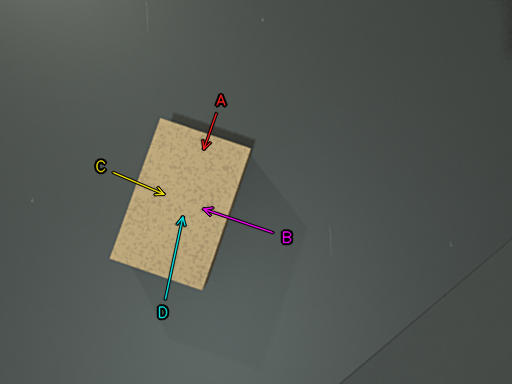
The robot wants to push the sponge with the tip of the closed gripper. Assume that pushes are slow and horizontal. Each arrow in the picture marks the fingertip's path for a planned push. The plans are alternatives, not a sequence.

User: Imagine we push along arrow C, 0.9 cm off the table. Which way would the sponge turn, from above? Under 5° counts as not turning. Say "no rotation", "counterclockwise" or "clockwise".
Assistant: no rotation

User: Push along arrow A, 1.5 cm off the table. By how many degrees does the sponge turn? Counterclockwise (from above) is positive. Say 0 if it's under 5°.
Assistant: 0
